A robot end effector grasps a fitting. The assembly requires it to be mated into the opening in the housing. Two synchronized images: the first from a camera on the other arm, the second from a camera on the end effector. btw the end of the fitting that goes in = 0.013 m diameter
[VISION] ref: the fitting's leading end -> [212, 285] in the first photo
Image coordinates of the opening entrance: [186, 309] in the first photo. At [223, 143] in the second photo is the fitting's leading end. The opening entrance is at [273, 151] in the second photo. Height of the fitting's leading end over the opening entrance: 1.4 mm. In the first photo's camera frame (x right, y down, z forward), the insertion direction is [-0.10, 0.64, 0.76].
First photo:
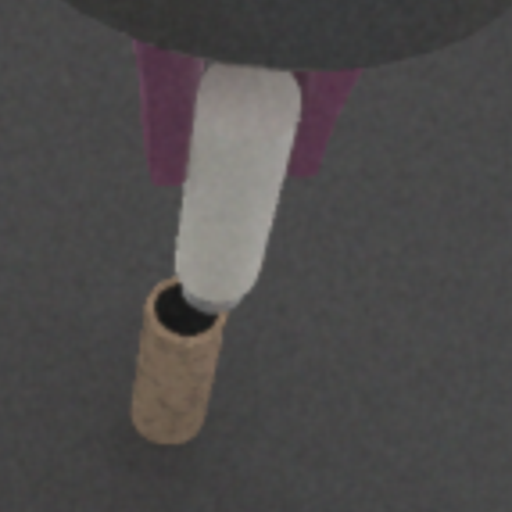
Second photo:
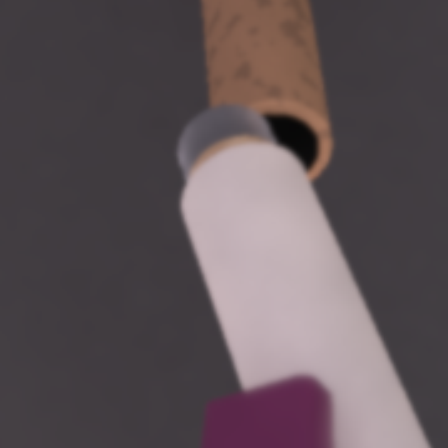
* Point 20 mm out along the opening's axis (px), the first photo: [196, 251]
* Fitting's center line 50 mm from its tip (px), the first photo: [235, 171]
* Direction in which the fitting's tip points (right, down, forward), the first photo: [-0.06, 0.48, 0.87]
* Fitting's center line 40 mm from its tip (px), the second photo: [311, 362]
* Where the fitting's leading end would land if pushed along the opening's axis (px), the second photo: [223, 136]
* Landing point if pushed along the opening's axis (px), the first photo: [212, 289]
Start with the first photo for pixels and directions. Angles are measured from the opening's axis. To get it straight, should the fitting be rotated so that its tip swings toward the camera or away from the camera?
Toward the camera
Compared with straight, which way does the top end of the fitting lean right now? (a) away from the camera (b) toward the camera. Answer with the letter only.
b
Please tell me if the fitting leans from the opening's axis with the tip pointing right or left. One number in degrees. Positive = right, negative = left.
0
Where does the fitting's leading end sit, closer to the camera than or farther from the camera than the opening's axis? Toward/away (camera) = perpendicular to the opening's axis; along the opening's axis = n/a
Farther
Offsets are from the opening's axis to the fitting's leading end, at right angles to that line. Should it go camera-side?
Yes.
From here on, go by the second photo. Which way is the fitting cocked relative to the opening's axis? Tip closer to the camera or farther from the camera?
Farther
